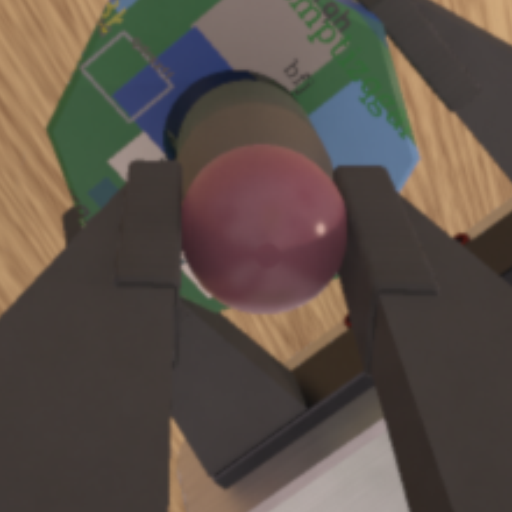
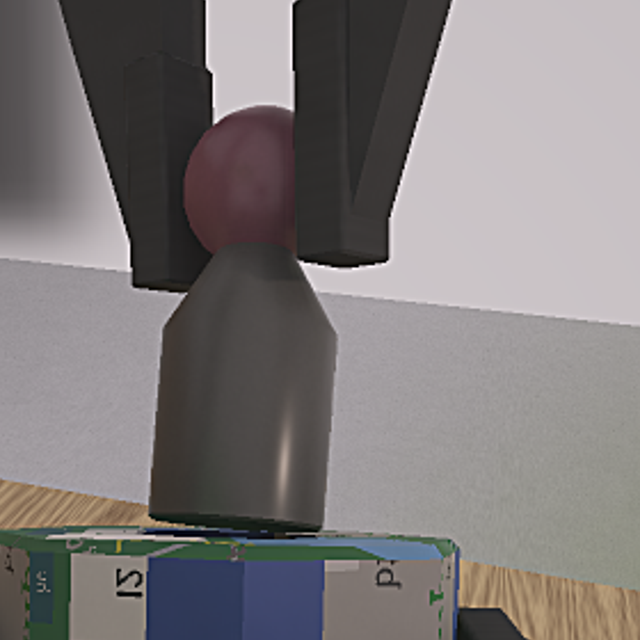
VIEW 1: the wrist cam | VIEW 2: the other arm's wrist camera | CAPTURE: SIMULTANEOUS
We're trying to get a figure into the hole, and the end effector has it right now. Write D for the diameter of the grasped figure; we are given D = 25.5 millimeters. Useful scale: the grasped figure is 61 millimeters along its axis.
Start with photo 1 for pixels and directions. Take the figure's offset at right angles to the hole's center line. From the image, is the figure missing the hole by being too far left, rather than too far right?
No

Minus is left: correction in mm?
-1.8 mm

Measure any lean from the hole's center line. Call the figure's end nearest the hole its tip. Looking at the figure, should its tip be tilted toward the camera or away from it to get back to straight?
toward

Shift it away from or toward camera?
Toward

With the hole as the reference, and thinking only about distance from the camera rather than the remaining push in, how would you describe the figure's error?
Further from the camera than the target
